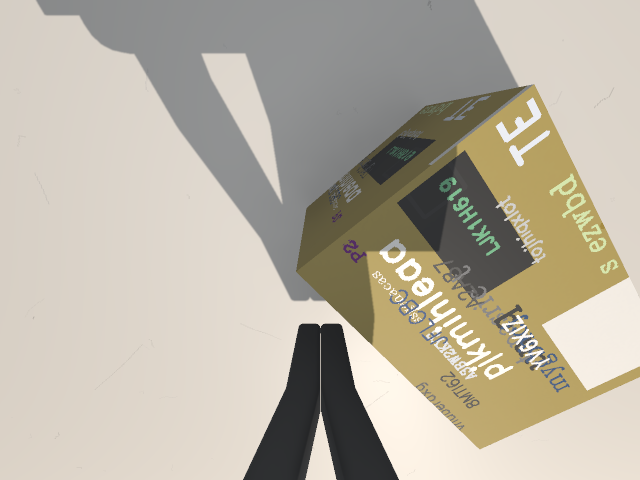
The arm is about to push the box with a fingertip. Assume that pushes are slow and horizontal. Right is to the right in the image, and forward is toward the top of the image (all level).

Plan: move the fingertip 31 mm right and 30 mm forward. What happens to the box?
It slides along with almost no turn.

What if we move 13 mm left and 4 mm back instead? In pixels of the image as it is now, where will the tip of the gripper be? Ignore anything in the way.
(291, 345)

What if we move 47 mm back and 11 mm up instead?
(320, 437)

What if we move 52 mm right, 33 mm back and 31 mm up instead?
(462, 469)

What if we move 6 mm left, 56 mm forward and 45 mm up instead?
(291, 280)
